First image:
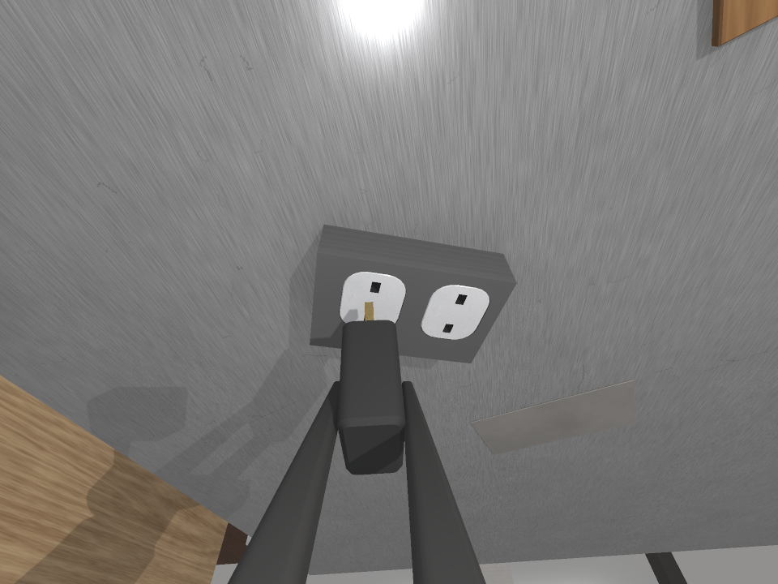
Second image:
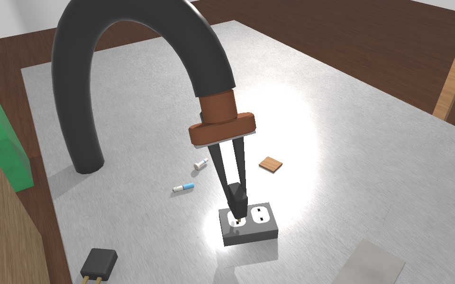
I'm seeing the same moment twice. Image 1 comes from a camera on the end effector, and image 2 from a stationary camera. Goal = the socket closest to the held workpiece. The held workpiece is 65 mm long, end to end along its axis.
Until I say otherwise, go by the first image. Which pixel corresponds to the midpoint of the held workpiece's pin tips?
(370, 321)
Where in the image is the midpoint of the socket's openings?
(371, 303)
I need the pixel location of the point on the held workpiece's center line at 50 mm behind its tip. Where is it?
(372, 413)
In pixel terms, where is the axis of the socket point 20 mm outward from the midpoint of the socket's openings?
(370, 332)
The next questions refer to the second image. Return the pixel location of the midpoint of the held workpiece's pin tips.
(236, 216)
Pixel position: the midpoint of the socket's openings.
(236, 218)
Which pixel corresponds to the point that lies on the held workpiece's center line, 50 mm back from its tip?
(237, 197)
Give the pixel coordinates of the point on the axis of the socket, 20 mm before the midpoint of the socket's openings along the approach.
(236, 210)
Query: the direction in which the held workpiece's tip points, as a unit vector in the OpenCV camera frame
[-0.01, 0.79, 0.61]
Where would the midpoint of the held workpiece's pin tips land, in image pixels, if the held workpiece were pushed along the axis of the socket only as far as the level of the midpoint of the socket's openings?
(236, 219)
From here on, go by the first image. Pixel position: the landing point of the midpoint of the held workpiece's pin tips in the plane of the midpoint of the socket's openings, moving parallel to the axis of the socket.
(370, 309)
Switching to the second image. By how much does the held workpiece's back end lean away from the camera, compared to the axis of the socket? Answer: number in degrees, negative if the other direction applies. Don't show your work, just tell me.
0
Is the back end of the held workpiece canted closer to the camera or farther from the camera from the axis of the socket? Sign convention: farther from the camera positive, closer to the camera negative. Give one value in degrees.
0
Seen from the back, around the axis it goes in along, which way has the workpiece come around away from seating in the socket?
Counterclockwise
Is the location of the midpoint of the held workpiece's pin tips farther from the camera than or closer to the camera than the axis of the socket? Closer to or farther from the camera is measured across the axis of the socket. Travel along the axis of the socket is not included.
closer
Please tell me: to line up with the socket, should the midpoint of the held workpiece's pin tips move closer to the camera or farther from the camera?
farther
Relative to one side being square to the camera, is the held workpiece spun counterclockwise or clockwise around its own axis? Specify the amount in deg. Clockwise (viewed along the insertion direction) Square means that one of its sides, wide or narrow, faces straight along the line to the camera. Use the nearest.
counterclockwise, 23°
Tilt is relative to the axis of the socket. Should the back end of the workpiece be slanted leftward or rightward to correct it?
It should be slanted leftward.
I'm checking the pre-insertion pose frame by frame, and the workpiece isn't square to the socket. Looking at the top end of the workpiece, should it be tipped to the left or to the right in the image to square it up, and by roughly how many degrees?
To the left, about 3°
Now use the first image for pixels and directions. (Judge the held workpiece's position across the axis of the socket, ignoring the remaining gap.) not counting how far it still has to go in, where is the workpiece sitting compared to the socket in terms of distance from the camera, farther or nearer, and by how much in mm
farther, 4.1 mm
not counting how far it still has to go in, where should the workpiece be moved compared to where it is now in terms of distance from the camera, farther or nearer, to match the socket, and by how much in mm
nearer, 4.1 mm
